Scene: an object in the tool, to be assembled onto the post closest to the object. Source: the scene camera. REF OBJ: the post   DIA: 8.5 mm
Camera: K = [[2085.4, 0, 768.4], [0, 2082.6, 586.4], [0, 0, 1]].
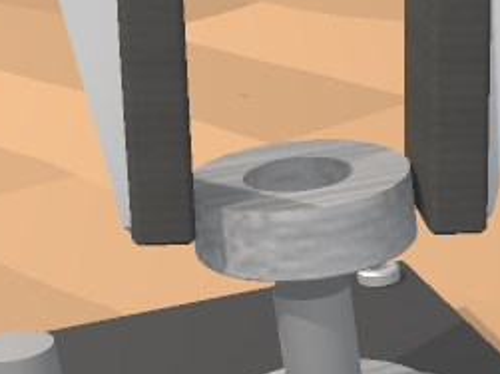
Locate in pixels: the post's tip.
(310, 285)

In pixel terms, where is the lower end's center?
(308, 242)

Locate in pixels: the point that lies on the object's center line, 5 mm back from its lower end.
(301, 199)

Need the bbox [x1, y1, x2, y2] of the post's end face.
[272, 271, 349, 300]

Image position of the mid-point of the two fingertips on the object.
(305, 215)

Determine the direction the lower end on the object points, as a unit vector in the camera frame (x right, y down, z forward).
[0.03, 0.87, 0.50]

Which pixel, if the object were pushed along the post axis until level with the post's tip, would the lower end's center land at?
(314, 285)

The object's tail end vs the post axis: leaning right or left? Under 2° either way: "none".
none
